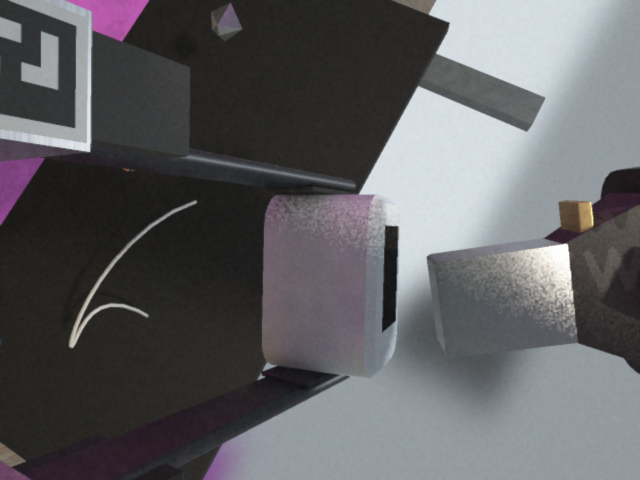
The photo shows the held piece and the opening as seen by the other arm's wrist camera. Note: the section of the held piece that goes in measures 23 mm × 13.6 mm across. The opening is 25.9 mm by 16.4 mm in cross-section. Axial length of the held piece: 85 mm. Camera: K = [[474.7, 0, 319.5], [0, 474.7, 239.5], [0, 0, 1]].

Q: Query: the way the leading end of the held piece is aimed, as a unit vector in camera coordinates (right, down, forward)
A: [-0.98, 0.14, 0.10]
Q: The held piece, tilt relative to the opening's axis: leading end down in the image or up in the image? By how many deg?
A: Down, 12°
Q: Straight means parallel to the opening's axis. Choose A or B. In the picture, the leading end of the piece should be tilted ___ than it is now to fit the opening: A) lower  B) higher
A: B
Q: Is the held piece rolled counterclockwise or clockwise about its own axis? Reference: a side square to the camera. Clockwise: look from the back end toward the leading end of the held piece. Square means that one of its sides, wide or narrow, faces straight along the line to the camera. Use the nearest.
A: Counterclockwise
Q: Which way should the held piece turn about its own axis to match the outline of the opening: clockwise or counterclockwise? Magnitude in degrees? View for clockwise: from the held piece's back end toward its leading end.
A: Clockwise, 6°
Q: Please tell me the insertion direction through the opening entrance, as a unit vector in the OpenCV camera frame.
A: [-0.93, -0.03, 0.35]
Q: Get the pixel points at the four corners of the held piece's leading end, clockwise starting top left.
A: (426, 256), (434, 264), (446, 355), (437, 338)
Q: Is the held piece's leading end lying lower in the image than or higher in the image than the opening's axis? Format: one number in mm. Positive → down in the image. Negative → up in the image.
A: 6.1
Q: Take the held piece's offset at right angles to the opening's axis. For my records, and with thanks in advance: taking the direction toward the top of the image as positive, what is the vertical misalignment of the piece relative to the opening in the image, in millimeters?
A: -6.1 mm
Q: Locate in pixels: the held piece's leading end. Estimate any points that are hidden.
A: (435, 304)
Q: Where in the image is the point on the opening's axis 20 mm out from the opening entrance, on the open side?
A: (472, 281)
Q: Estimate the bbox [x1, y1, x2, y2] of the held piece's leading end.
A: [426, 256, 446, 355]
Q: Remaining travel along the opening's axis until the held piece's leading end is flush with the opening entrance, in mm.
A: 11.5 mm
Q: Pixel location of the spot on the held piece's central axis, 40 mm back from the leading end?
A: (604, 282)
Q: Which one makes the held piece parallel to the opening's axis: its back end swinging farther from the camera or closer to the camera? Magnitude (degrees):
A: Closer, 14°
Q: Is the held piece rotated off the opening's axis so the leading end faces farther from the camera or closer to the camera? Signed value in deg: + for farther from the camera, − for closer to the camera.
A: -14
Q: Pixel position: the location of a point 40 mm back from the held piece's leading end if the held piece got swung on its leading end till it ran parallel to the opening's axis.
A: (623, 318)
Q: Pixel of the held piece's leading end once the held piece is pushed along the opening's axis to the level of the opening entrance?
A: (390, 300)
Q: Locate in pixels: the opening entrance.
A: (390, 276)
